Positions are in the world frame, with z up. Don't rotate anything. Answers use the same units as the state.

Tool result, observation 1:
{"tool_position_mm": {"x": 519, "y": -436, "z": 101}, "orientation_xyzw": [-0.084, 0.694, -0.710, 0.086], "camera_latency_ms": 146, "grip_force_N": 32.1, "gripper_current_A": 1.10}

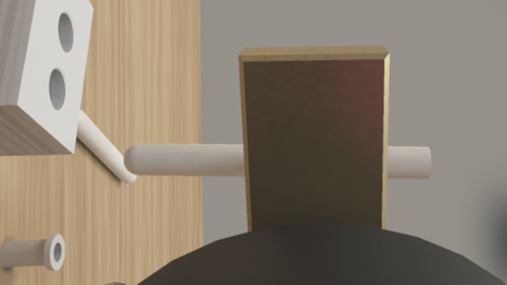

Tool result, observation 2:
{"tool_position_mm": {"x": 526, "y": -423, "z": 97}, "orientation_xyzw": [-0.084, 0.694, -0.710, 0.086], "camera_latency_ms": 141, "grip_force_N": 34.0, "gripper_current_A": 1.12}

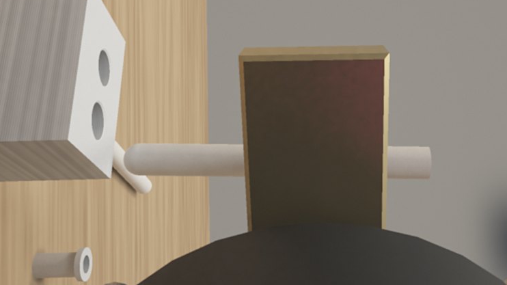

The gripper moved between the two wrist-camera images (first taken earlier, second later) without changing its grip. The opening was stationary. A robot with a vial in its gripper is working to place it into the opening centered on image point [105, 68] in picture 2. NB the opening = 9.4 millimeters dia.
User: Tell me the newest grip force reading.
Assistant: 34.0 N
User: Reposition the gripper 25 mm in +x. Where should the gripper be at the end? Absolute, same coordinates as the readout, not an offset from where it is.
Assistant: {"x": 551, "y": -423, "z": 97}
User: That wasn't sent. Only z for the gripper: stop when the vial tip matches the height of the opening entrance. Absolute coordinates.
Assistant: {"x": 526, "y": -423, "z": 95}
